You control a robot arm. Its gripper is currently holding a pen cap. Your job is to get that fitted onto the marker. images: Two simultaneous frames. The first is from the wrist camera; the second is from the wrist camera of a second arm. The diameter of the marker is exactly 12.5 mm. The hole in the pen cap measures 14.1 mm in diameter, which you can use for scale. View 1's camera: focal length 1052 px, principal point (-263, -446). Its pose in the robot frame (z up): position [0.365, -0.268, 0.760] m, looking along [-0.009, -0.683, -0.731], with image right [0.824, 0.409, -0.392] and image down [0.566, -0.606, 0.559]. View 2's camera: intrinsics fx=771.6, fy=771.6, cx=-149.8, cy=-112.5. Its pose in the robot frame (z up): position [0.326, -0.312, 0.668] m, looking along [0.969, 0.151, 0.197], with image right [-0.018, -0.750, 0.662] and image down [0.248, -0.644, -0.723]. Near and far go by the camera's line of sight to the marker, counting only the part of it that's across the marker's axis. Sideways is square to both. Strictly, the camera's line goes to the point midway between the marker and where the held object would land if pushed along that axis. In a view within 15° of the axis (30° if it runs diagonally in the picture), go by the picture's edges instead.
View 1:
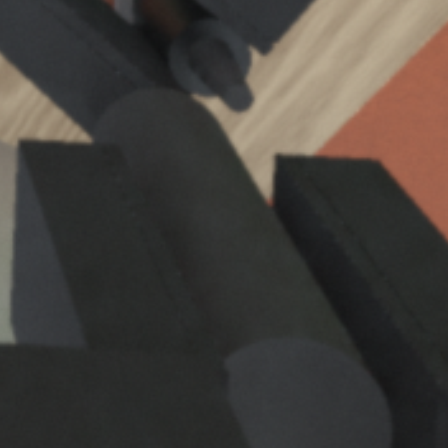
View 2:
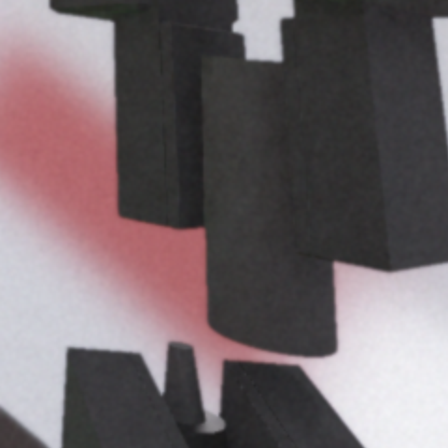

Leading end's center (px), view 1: (158, 151)
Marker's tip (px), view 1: (239, 98)
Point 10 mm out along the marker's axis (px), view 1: (274, 147)
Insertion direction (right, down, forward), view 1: [0.06, -0.07, 1.00]
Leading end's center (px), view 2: (270, 336)
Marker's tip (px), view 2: (180, 344)
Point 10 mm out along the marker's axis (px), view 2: (177, 273)
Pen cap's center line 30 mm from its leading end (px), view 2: (262, 124)
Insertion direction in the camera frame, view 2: [-0.06, 0.97, -0.25]
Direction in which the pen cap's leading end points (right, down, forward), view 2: [-0.08, 0.97, -0.22]
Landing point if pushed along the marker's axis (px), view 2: (272, 363)
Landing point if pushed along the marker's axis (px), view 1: (149, 134)
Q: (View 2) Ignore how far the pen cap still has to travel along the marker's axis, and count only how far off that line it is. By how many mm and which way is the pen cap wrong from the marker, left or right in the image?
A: 12 mm right
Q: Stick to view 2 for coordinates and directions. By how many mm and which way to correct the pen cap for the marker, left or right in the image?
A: 12 mm left
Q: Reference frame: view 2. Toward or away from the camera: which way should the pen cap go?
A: Away from the camera
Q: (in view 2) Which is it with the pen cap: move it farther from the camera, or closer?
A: Move it farther from the camera, 1 mm.
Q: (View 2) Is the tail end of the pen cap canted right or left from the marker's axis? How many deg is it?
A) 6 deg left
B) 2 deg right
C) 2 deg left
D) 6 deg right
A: B
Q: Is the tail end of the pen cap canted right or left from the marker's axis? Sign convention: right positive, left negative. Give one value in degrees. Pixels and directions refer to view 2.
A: 2
